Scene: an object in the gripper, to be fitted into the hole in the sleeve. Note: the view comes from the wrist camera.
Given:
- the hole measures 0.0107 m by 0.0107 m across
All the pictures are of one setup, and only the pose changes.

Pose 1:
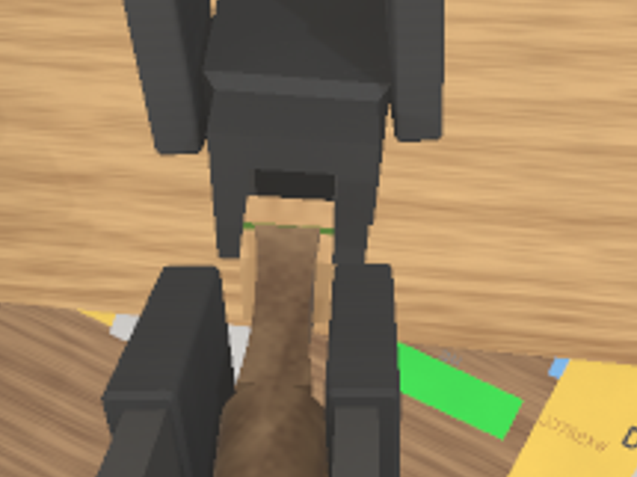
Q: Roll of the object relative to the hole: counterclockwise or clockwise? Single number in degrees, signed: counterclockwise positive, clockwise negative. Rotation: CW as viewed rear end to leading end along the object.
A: 0
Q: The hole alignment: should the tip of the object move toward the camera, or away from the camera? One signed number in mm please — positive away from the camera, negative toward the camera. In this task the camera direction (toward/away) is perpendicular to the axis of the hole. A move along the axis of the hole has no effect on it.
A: 0.1
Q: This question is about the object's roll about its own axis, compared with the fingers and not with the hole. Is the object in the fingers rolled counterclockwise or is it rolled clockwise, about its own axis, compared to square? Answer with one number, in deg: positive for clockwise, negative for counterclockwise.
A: 6

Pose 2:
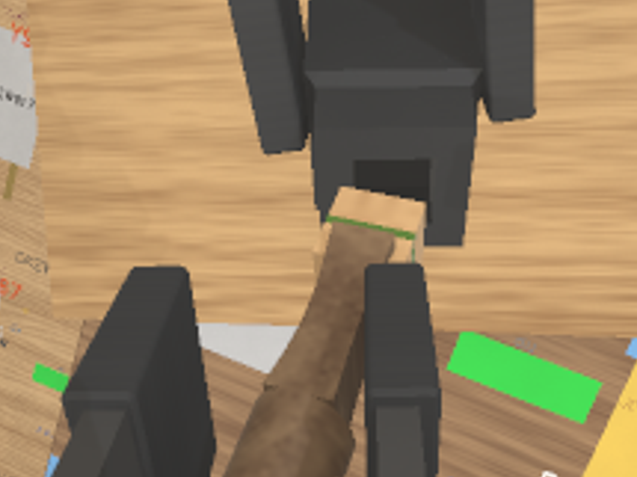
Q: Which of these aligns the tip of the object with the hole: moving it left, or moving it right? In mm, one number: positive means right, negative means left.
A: 1.4
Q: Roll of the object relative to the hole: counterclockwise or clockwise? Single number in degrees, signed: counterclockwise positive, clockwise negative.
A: 0
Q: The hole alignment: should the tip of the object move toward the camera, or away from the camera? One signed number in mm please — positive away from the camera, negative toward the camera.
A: 4.1
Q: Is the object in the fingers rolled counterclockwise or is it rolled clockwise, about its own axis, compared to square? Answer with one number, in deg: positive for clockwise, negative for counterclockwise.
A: -1

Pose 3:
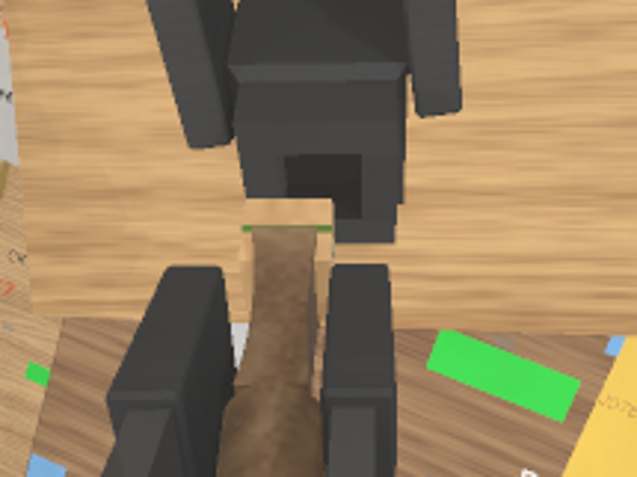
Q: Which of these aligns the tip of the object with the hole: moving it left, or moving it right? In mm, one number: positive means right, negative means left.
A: 3.3
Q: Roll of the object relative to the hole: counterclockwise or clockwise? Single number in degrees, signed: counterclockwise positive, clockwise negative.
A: -1
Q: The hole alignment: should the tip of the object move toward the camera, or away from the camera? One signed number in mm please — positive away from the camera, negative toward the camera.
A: 0.8
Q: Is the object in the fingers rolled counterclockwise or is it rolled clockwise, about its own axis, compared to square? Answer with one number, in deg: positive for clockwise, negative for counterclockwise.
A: 1
